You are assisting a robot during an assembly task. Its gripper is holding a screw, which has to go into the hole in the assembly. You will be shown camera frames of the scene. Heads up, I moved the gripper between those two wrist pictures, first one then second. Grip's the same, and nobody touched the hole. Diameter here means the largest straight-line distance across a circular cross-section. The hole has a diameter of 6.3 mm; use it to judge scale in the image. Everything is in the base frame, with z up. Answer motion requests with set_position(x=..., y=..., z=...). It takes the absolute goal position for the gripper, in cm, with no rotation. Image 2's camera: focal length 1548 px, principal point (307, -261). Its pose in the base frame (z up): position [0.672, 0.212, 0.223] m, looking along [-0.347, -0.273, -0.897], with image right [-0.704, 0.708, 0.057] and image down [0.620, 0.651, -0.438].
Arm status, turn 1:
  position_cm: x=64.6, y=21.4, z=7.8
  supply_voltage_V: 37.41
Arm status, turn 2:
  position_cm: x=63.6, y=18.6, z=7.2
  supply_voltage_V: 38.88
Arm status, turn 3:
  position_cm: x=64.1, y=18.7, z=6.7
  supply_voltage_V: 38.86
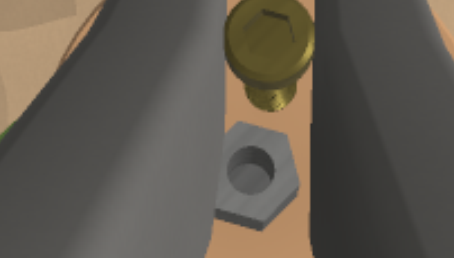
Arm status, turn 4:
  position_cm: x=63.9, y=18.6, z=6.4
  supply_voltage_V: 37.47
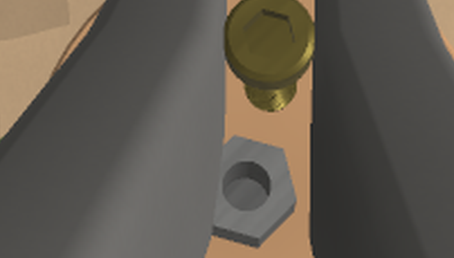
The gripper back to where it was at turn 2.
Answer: set_position(x=63.6, y=18.6, z=7.2)
